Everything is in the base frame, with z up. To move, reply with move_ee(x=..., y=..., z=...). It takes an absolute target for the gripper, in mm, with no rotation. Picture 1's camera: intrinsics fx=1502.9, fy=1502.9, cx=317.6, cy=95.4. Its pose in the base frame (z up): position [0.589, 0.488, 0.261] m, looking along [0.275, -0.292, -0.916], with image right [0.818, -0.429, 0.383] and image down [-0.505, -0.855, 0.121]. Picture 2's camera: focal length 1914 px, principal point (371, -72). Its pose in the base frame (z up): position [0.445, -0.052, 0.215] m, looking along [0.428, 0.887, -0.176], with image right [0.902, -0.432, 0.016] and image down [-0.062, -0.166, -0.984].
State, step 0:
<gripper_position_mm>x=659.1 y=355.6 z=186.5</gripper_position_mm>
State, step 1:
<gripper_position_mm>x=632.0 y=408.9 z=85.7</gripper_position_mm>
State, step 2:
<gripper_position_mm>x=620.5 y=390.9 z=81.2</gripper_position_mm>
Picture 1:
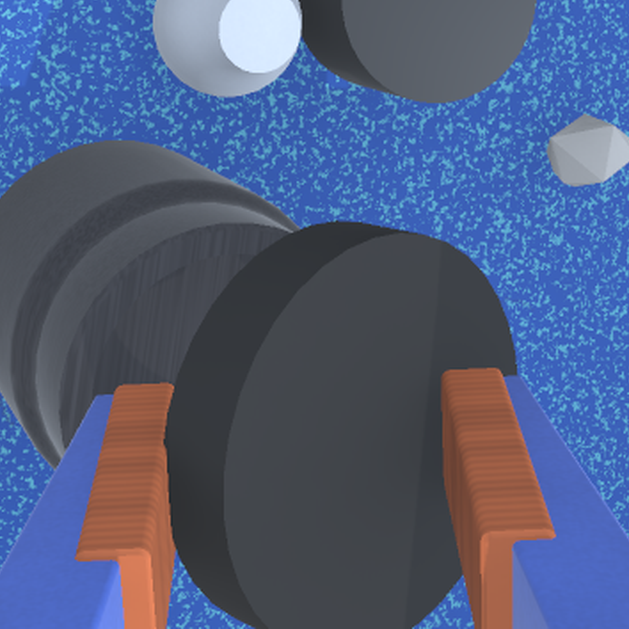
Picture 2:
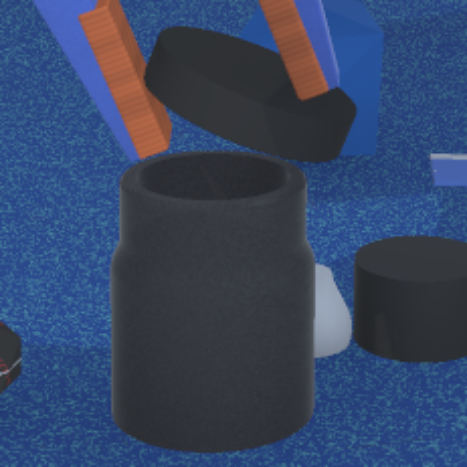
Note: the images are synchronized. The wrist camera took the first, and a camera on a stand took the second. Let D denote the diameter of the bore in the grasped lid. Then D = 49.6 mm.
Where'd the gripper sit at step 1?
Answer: x=632.0 y=408.9 z=85.7
